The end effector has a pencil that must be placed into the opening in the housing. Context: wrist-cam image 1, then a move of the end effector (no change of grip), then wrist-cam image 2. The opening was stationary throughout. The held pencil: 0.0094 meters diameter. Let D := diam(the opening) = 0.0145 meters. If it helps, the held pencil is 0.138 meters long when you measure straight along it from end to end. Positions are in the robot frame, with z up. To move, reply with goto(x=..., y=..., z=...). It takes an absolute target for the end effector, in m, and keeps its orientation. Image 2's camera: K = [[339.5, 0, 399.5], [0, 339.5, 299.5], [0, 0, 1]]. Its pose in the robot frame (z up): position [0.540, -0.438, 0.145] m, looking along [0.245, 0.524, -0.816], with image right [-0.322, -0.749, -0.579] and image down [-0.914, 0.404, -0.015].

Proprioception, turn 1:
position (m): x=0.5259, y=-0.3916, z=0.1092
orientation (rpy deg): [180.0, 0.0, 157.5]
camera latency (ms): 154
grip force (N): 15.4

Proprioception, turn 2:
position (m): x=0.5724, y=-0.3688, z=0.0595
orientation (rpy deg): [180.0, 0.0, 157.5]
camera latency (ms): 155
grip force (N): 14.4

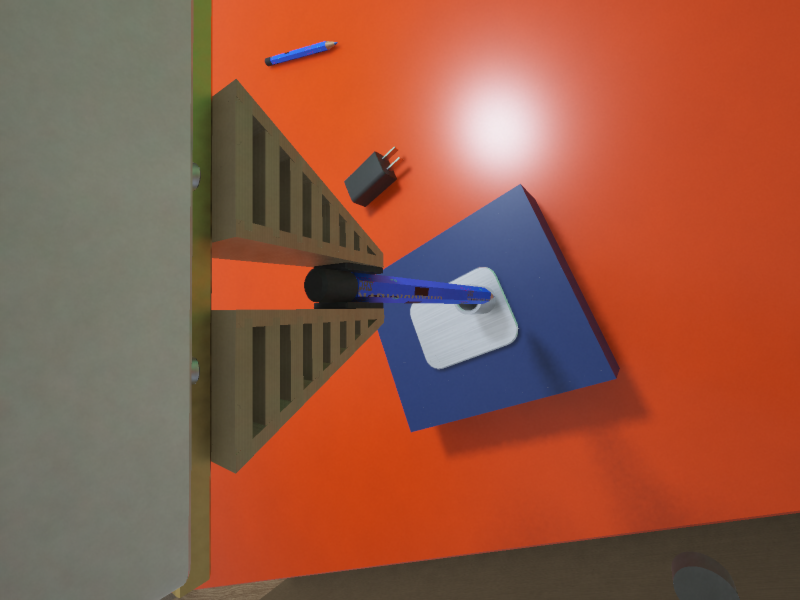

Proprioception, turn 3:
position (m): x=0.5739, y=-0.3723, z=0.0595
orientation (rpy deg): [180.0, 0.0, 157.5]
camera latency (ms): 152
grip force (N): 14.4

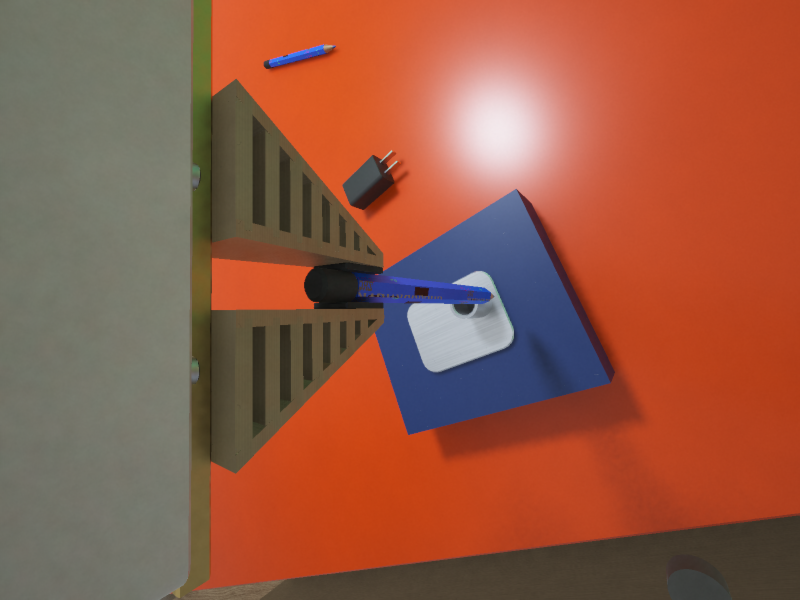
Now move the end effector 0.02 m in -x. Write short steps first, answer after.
Now at x=0.5739, y=-0.3723, z=0.0595
Move by x=-0.0200, y=0.0000, z=0.0000
x: 0.5739 - 0.0200 = 0.5539
y: -0.3723 + 0.0000 = -0.3723
z: 0.0595 + 0.0000 = 0.0595
=> goto(x=0.5539, y=-0.3723, z=0.0595)

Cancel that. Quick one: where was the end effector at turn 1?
x=0.5259, y=-0.3916, z=0.1092
